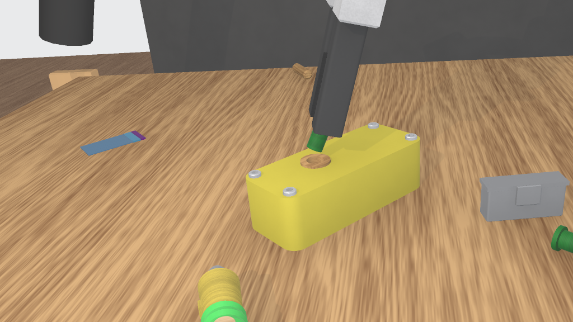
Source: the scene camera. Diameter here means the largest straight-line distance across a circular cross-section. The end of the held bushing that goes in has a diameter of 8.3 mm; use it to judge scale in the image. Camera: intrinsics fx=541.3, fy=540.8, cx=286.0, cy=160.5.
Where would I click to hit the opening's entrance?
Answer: (315,159)
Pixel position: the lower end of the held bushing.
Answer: (314,148)
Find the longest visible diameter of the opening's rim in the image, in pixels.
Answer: 18 px
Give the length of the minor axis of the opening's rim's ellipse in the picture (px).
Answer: 7 px
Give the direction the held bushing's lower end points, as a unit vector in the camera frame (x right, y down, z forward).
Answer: [-0.34, 0.90, 0.25]
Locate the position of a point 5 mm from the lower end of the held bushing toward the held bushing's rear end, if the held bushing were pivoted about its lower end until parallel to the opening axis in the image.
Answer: (313,139)
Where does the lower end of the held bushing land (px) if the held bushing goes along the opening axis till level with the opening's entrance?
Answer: (315,158)
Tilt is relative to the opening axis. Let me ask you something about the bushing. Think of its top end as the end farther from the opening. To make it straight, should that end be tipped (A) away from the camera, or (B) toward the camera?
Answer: B
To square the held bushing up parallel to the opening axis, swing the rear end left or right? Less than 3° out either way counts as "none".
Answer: left
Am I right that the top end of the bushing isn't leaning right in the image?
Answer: No
